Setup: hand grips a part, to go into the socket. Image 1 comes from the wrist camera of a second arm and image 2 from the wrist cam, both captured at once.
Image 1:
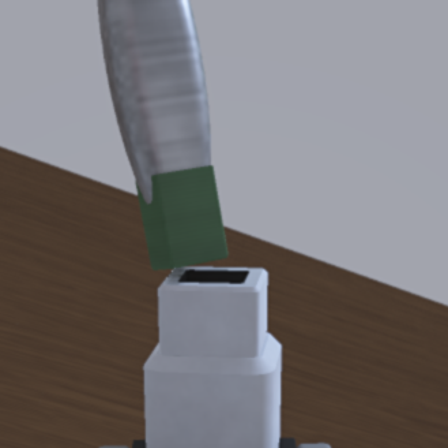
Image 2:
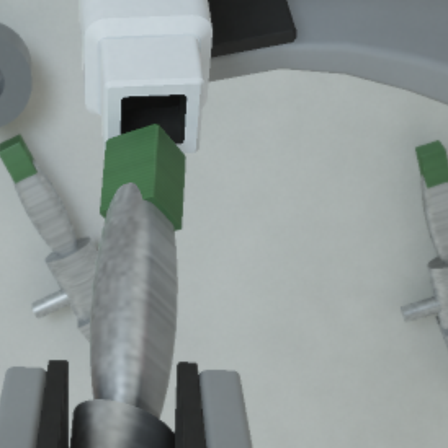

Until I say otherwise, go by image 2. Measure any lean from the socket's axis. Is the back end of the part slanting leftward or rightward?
It slants leftward.
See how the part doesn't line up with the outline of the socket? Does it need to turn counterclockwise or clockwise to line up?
clockwise
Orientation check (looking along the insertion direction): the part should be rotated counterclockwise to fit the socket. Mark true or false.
False
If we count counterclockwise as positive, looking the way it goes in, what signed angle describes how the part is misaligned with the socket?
31°
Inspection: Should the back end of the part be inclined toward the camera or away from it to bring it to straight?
The back end should be inclined 10° toward the camera.
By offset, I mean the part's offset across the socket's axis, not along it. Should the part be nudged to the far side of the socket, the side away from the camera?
No
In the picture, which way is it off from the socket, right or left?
left
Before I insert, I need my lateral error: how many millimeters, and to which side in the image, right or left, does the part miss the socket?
1 mm, left
